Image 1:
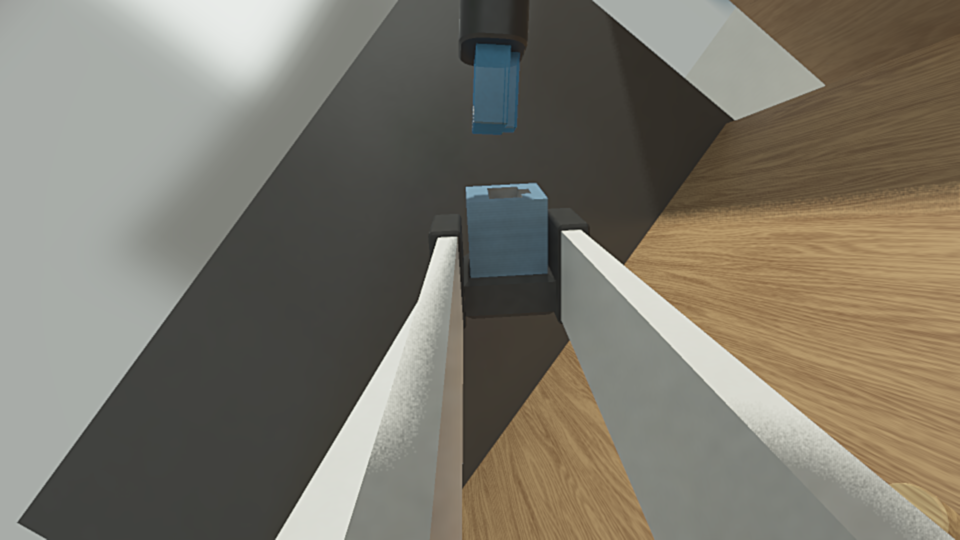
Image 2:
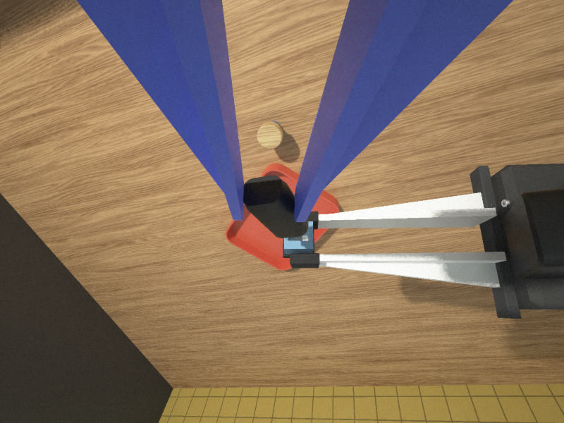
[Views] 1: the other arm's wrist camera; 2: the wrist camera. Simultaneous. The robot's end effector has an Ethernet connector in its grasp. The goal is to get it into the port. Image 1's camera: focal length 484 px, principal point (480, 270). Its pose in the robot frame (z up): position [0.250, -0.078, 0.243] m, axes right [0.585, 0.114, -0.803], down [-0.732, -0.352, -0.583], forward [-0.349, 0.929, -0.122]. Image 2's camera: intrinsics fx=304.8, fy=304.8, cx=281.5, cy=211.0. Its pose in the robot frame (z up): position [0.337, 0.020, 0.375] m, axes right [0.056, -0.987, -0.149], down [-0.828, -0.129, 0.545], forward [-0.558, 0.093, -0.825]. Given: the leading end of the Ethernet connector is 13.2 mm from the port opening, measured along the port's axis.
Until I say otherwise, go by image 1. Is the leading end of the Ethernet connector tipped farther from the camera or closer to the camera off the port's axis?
closer
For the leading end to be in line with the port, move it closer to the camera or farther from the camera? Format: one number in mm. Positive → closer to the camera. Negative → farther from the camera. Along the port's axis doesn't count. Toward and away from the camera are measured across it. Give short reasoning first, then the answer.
Image 1: leading end at (488, 129), port at (503, 192)
Image 2: leading end at (298, 234), port at (298, 234)
Let g be the gap along the axis, d the offset away from image 1's camera, and s the offset to the right in image 1
s ≈ -2.7 mm
In image 1 it looks 12.9 mm out along the axis: 0.98 g + 0.2 d = 12.9
In image 2 it looks 0.0 mm across the axis (right is positive): -1.0 d + 0.04 s = 0.0
Solving: g = 13.2 mm, d = -0.1 mm
Answer: -0.1
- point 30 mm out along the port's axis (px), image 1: (499, 38)
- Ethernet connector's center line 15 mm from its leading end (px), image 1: (491, 54)
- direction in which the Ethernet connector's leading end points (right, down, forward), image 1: [-0.04, 1.00, 0.09]
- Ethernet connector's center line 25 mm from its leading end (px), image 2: (284, 217)
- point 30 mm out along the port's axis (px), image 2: (298, 220)
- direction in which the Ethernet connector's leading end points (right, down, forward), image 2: [0.31, 0.38, 0.87]
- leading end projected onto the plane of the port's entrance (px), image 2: (298, 239)
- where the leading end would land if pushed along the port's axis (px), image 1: (491, 193)
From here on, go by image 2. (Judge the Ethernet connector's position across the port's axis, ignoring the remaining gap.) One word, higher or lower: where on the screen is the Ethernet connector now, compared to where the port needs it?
lower
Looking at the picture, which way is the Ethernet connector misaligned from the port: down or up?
Down
